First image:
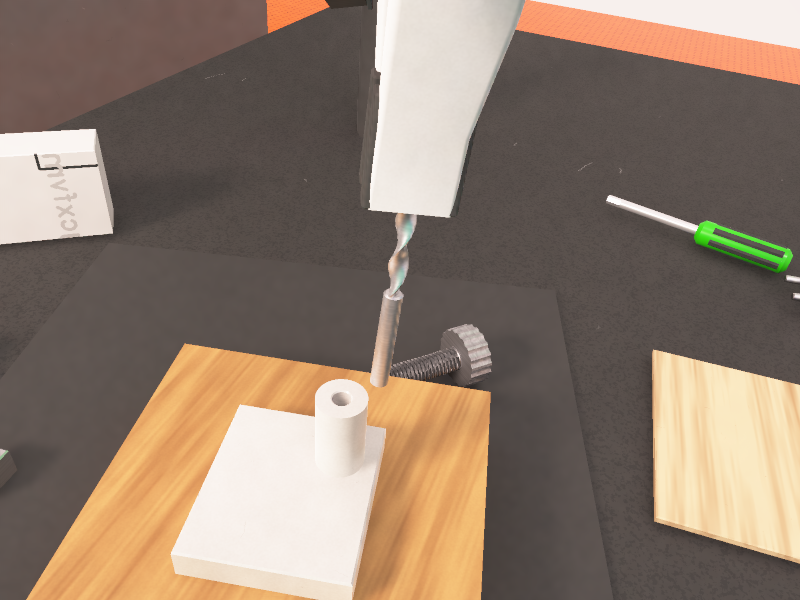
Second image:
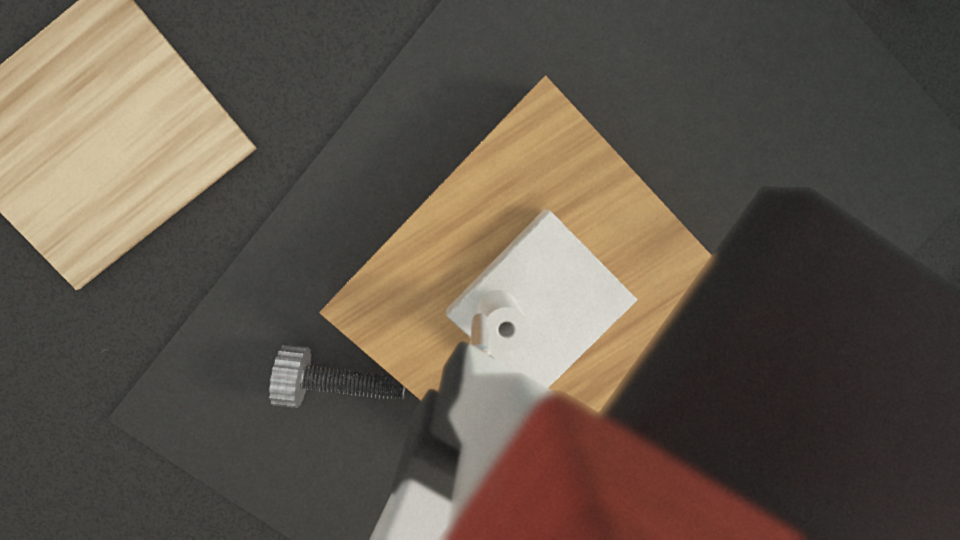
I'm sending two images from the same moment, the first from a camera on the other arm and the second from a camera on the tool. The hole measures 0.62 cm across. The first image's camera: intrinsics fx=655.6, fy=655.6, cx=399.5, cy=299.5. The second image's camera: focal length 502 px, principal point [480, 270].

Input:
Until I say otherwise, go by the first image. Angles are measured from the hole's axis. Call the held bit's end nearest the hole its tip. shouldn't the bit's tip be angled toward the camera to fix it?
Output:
no
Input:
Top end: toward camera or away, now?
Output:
away
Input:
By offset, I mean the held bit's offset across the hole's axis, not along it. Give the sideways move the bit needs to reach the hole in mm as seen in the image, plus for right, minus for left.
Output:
-11.5 mm
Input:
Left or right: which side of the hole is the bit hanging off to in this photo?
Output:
right
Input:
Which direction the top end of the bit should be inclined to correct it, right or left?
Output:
It should be inclined to the left.
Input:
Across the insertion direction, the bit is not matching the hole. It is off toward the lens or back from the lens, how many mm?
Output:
Back from the lens, 1.6 mm.
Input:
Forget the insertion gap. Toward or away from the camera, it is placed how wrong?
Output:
Too far away from the camera
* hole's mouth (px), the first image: [341, 398]
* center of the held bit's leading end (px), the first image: [378, 382]
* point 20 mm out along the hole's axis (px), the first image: [343, 352]
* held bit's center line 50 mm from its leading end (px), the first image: [401, 248]
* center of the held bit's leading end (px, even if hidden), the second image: [479, 320]
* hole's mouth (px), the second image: [506, 329]
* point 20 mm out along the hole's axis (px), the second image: [514, 347]
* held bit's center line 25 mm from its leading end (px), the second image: [479, 343]
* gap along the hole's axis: 6.4 mm
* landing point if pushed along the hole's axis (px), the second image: [478, 316]
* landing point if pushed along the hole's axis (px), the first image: [377, 396]
